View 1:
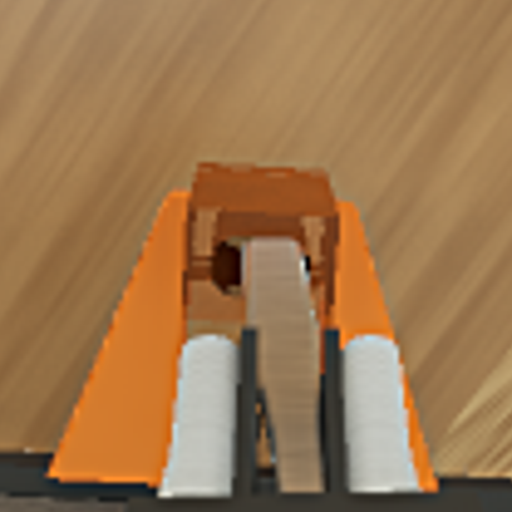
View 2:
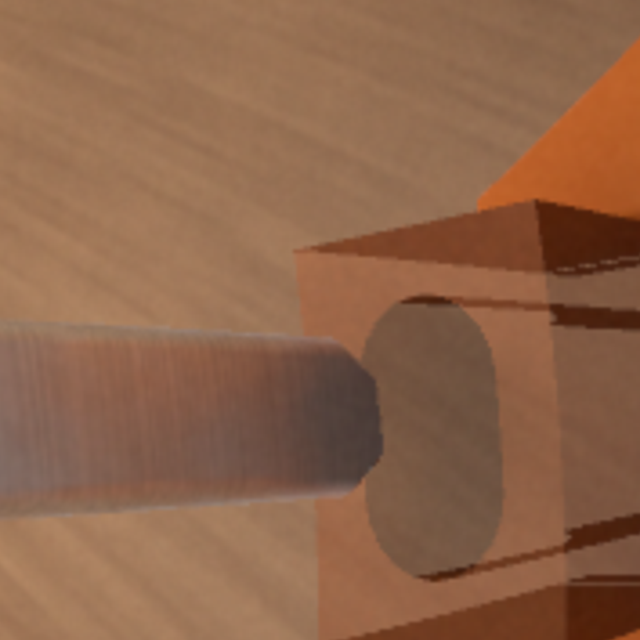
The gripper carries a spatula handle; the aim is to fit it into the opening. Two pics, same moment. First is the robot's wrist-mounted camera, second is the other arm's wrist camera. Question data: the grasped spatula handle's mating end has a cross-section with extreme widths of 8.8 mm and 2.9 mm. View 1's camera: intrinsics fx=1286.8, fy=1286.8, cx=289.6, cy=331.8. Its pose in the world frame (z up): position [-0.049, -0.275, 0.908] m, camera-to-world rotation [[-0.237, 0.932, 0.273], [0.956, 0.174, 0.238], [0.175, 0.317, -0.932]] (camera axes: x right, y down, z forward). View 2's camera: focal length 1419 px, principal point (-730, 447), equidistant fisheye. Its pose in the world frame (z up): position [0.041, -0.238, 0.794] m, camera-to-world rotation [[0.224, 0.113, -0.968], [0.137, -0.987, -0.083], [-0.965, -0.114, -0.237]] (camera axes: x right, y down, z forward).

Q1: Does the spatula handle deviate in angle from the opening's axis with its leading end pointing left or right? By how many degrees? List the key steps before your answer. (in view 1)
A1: Leading end at (271, 243)
50 mm back along its center line: (284, 351)
If it were straight, that would be at (276, 338)
The difference has a component of 8.2 px right
At about 8.58 px/mm, that's 8.2 / 8.58 = 1.0 mm
Its tail end leans asin(1.0 / 50) = 1° that way, so its leading end points left
Final answer: 1° left

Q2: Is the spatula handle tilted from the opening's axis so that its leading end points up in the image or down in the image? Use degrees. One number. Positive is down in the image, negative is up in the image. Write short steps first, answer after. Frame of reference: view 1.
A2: Leading end at (271, 243)
50 mm back along its center line: (284, 351)
If it were straight, that would be at (276, 338)
The difference has a component of 13.8 px down in the image
At about 8.2 px/mm, that's 13.8 / 8.2 = 1.7 mm
Its tail end leans asin(1.7 / 50) = 2° that way, so its leading end points up in the image
Final answer: -2

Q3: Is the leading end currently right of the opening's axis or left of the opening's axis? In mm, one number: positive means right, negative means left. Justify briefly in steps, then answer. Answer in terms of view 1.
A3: Leading end at (271, 243), opening at (260, 269)
Gap along the axis ≈ 0.2 mm
Pushed straight in, it lands at (271, 243)
Its miss has a component of 11.6 px right
Scale that way ≈ 6.49 px/mm
Offset = 11.6 / 6.49 = 1.8 mm
Final answer: 1.8

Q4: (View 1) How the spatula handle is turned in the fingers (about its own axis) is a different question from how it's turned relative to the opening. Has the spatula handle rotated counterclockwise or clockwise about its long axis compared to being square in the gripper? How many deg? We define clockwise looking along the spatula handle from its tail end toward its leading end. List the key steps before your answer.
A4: Across its leading end, its midline runs from (254, 243) to (288, 243)
Square in the fingers, that would run from (254, 243) to (288, 243)
So it's rolled about 0°
Final answer: 0°

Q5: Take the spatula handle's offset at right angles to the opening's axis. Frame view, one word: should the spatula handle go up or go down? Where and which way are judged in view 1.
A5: down

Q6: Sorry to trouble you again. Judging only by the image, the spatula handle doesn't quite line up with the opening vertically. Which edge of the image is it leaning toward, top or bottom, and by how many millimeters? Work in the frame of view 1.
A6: Top, 4.1 mm

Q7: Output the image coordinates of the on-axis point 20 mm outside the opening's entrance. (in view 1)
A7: (260, 303)

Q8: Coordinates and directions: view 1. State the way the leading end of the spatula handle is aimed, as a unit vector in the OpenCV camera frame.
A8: [-0.04, -0.32, 0.95]

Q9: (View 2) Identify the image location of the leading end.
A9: (368, 416)

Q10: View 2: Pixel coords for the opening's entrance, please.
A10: (429, 438)

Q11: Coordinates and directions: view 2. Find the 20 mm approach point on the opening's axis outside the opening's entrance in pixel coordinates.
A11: (226, 453)

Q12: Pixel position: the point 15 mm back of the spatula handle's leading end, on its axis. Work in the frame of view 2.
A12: (225, 417)

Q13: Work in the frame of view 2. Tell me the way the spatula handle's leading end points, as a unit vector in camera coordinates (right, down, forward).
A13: [0.97, -0.02, 0.25]

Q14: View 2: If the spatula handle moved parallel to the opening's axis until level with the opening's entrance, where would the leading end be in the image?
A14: (370, 416)
